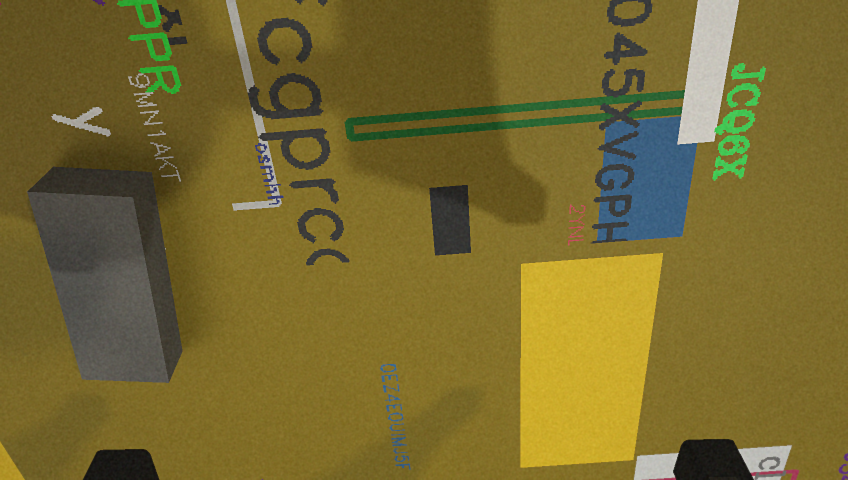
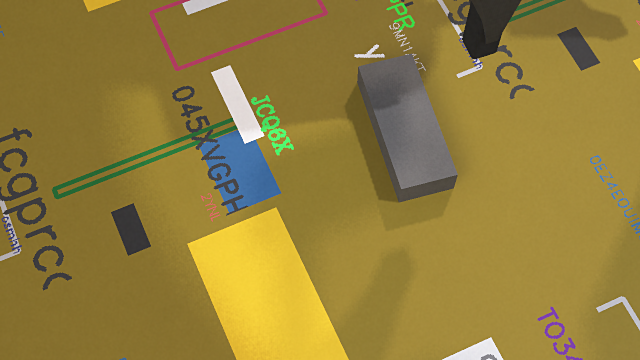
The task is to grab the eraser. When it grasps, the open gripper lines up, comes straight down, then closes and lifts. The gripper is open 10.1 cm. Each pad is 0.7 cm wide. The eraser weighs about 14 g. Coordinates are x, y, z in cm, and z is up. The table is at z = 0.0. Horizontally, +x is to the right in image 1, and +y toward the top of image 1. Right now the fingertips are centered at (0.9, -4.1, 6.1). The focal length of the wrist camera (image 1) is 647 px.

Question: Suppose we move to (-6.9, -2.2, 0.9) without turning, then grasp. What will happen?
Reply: It's held firmly, and lifts cleanly.

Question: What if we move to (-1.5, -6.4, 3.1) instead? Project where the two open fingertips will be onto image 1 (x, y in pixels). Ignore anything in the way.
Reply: (119, 428) and (522, 421)

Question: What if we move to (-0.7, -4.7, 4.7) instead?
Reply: (111, 432) and (576, 424)

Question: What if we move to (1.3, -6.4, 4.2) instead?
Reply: (224, 459) and (647, 452)
